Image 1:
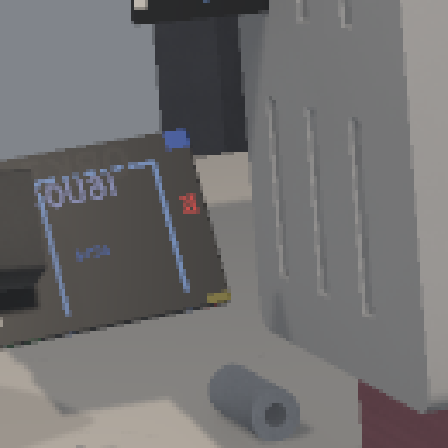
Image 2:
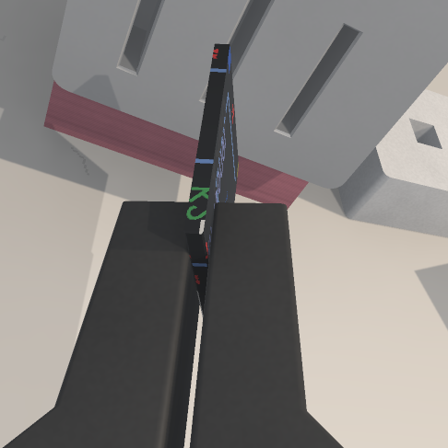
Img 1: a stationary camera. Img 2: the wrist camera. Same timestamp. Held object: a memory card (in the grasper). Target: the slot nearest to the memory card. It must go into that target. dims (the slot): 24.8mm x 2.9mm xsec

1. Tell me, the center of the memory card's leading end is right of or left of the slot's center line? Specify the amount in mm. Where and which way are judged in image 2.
0 mm

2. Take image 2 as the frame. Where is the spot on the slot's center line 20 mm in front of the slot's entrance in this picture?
[226, 131]

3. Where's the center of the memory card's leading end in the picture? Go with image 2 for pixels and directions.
[228, 110]

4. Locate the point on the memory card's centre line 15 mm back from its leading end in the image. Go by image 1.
[98, 235]

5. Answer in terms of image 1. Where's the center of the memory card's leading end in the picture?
[206, 214]

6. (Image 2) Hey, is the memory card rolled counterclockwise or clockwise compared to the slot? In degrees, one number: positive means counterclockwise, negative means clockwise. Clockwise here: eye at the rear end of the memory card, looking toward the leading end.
+26

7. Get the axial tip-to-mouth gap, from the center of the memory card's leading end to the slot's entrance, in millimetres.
16 mm

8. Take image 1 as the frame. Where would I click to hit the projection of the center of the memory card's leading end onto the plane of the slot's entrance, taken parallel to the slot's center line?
[316, 200]

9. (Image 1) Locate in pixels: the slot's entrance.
[317, 202]

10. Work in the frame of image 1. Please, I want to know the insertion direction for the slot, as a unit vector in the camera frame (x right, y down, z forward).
[0.95, -0.09, 0.30]

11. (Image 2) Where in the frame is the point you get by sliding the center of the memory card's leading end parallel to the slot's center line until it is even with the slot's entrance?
[235, 49]

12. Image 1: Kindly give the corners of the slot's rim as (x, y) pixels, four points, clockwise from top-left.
[306, 109], [314, 111], [328, 295], [320, 291]

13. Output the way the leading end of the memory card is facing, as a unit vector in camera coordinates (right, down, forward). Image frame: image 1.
[0.94, -0.14, 0.30]

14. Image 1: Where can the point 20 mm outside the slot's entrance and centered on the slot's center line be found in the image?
[175, 220]

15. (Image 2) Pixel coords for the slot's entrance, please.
[235, 50]

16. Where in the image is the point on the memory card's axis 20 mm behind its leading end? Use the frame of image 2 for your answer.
[214, 213]

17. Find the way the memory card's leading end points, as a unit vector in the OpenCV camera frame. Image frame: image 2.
[0.04, -0.85, 0.53]

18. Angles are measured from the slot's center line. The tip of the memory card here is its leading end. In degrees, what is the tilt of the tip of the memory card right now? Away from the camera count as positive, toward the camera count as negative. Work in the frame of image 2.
-3°

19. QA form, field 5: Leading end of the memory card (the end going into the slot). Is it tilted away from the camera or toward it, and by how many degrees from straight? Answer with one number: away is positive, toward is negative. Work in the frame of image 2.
-3°
